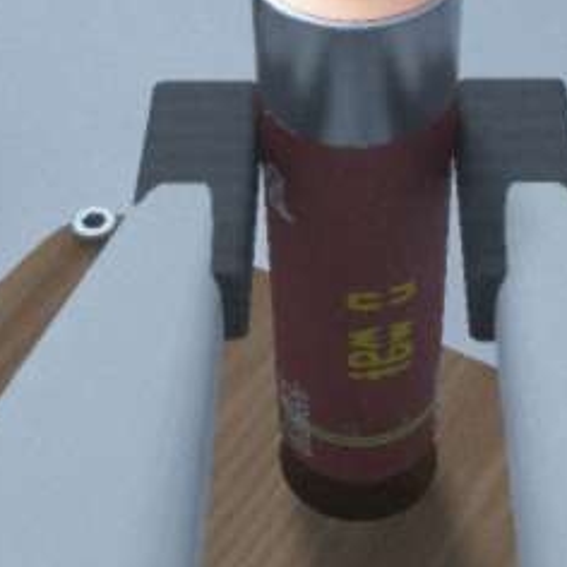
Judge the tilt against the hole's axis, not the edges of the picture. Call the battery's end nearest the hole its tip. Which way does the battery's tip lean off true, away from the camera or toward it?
Away
